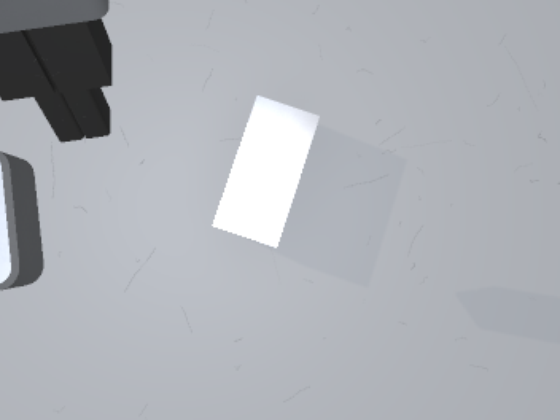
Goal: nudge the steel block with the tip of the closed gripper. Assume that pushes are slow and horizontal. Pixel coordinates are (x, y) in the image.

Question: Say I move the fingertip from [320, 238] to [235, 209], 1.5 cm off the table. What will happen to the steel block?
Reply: It slides, and turns clockwise by about 50° (seen from above).
